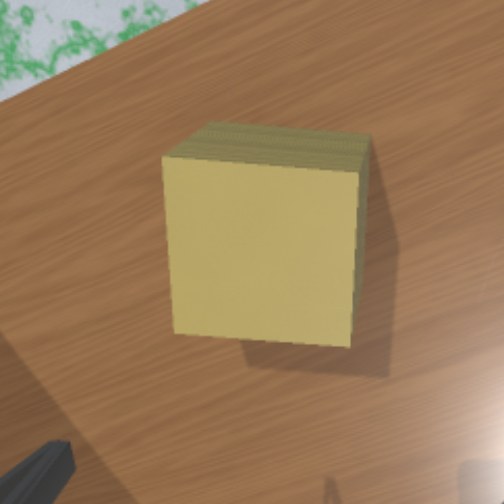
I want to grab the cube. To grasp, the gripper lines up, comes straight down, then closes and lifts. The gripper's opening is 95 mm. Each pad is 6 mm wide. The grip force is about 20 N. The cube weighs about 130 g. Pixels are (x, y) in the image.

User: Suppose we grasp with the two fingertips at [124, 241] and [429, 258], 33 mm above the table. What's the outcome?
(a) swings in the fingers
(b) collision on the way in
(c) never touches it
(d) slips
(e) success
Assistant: e
